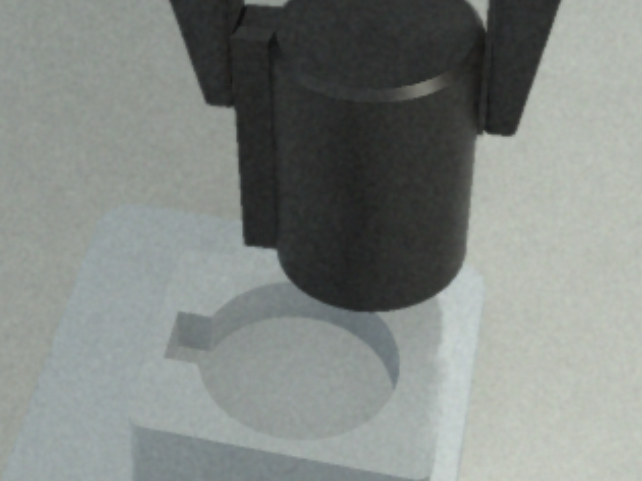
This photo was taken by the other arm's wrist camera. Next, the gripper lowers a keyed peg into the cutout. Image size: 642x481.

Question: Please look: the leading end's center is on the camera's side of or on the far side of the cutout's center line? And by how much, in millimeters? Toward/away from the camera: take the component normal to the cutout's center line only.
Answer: 14.8 mm to the far side

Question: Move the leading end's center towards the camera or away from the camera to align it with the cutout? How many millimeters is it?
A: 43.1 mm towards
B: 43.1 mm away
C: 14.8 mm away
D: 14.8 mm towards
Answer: D

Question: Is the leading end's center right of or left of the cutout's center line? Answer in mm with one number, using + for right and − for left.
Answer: +9.1

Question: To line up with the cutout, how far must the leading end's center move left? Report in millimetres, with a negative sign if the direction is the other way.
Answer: +9.1

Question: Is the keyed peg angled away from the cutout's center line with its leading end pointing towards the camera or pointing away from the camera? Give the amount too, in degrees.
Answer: 3 degrees towards

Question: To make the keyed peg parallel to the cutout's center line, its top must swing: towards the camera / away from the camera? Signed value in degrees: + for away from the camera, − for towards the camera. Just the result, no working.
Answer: -3

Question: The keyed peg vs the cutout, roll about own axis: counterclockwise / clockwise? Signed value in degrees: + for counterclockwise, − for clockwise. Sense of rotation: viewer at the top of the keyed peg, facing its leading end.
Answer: -1

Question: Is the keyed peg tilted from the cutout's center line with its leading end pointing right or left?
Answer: right

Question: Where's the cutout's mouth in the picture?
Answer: (298, 357)

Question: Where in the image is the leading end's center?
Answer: (370, 249)

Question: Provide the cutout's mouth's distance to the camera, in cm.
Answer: 23.3 cm

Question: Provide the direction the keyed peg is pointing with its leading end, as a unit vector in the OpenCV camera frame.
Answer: [0.07, 0.66, 0.74]

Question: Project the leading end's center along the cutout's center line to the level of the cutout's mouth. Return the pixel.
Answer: (364, 293)
